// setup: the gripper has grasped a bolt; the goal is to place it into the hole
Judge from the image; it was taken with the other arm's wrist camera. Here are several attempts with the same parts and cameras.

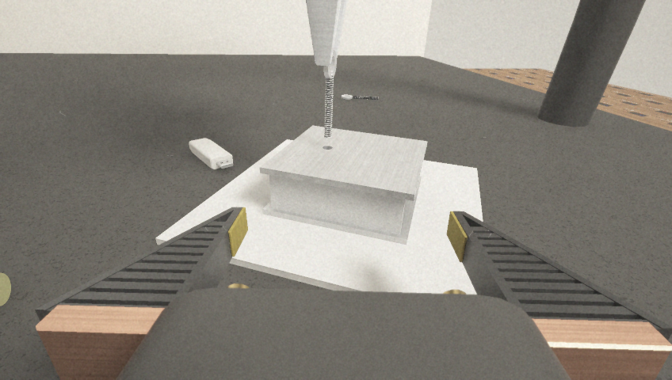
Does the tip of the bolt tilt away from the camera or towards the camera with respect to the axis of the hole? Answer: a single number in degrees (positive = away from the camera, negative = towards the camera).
0

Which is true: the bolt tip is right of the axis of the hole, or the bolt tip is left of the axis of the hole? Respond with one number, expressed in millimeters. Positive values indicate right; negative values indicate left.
0.0

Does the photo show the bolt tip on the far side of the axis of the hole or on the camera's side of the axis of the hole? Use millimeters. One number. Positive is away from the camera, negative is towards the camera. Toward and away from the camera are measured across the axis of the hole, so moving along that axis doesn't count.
0.0

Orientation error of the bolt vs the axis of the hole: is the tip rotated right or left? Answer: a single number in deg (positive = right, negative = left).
0

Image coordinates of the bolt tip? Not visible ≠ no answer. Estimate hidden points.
(327, 137)

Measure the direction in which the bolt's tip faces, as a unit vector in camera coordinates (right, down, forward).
[-0.04, 0.88, 0.47]

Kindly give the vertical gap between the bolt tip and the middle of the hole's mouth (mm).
5.6 mm

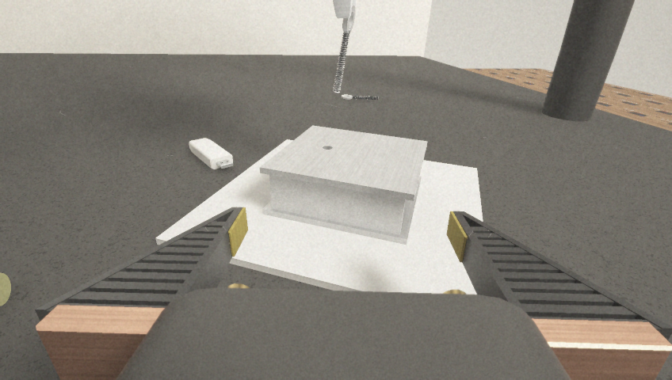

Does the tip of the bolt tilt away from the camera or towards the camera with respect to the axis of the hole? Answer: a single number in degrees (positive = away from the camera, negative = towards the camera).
1

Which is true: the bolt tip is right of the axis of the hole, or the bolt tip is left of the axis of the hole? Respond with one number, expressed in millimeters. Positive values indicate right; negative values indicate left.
3.6

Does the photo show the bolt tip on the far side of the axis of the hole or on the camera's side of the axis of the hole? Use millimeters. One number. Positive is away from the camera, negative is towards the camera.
19.6

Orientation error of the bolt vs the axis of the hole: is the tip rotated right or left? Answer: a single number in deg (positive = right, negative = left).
-8

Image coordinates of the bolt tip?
(336, 91)

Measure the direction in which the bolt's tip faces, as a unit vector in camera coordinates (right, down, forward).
[-0.17, 0.86, 0.47]

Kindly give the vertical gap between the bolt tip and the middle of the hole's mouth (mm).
24.0 mm

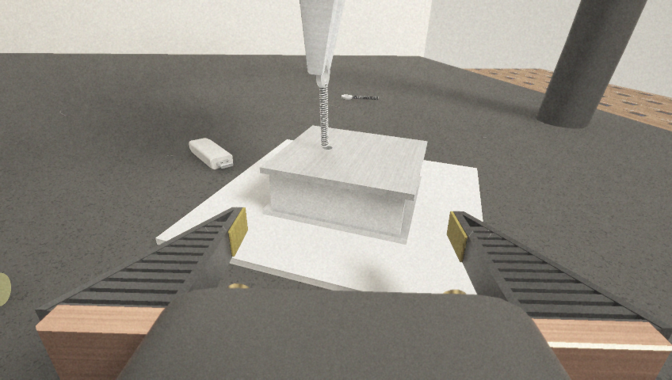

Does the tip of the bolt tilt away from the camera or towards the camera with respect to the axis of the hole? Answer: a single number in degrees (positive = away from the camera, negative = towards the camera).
2

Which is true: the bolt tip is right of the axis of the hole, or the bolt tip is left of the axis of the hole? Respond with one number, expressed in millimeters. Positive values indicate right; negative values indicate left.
-1.4

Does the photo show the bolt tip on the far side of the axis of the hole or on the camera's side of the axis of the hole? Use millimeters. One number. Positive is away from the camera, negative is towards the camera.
-2.3

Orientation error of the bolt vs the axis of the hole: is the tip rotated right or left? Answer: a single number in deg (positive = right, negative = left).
3

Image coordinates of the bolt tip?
(324, 145)

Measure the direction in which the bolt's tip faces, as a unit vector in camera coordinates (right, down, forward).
[0.01, 0.87, 0.50]

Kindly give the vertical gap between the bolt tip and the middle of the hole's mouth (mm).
2.1 mm
